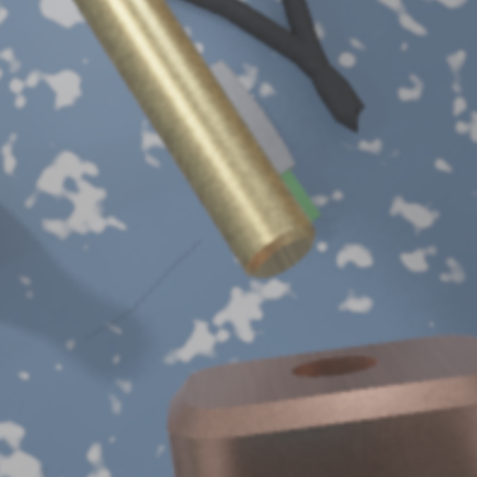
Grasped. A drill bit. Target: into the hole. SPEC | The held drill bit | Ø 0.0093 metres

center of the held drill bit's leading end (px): [285, 258]
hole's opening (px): [334, 366]
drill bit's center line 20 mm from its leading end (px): [195, 120]
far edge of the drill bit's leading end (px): [293, 266]
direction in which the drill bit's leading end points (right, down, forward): [0.51, 0.83, -0.23]

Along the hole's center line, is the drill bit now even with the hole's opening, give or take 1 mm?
no
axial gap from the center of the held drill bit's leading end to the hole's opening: 12 mm
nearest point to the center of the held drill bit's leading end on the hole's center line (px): [322, 260]
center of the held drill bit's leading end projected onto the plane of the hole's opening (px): [297, 360]

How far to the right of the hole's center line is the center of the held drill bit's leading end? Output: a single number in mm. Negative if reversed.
-4

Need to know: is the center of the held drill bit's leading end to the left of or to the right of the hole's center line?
left

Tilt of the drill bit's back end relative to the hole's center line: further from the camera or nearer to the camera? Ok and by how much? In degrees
further, 28°

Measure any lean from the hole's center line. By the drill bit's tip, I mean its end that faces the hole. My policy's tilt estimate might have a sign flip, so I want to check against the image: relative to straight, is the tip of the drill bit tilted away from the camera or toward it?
The tip is tilted toward the camera.

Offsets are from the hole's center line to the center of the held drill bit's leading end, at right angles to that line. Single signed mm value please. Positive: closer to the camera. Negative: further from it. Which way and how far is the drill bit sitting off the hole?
-6

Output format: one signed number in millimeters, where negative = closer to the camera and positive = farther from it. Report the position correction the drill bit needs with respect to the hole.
-6

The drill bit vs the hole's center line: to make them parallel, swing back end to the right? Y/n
yes

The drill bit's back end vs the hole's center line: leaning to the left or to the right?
left
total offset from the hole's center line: 7 mm
